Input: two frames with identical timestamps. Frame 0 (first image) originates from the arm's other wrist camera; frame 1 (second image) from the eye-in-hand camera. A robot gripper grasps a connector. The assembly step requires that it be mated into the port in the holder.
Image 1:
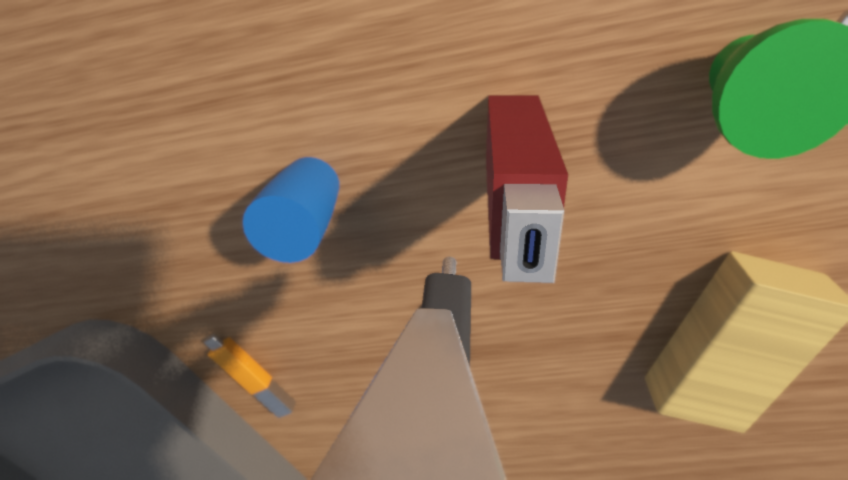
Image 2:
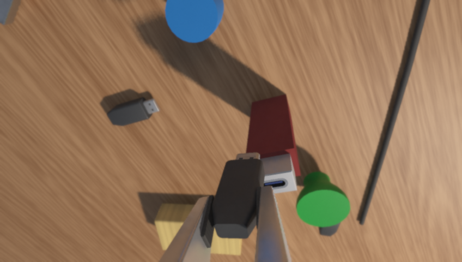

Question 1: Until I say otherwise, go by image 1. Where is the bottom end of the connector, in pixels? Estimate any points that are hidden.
[448, 273]
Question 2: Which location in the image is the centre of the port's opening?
[531, 249]
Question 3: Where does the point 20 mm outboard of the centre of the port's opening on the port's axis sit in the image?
[544, 323]
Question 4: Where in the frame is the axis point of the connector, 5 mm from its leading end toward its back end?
[446, 291]
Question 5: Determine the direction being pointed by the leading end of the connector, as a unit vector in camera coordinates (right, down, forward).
[0.09, -0.59, 0.80]
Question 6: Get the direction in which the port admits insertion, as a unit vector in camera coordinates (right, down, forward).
[0.09, -0.53, 0.84]
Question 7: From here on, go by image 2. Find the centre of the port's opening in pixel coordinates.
[273, 184]
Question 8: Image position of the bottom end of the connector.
[248, 155]
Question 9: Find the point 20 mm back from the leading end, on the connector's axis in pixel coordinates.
[239, 197]
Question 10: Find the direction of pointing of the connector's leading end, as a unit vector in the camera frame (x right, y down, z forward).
[0.18, -0.52, 0.83]
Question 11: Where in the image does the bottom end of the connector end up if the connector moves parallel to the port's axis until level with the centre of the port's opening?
[248, 154]
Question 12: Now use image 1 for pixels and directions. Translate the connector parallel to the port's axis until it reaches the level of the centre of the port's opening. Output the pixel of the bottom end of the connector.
[448, 271]
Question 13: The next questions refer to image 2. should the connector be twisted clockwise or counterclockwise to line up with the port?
counterclockwise
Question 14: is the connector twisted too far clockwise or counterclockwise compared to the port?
clockwise
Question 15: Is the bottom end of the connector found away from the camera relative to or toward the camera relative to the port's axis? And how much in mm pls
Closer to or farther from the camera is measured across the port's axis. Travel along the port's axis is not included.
13.0 mm toward
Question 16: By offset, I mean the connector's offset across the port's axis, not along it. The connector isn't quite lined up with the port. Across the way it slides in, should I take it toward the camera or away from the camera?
away
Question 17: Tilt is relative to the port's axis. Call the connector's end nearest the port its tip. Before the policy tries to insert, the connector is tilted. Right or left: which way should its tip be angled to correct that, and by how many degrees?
Left, 4 degrees
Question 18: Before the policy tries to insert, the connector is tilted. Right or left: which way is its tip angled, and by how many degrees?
Right, 4 degrees
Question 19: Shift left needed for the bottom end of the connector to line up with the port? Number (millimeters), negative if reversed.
-9.4
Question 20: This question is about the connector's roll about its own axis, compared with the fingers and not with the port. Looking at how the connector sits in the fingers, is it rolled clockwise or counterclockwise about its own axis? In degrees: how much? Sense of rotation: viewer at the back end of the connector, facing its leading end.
6° clockwise
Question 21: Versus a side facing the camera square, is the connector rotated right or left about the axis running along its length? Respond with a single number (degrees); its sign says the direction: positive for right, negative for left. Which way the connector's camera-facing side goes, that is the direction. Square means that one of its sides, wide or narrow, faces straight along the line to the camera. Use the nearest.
-20
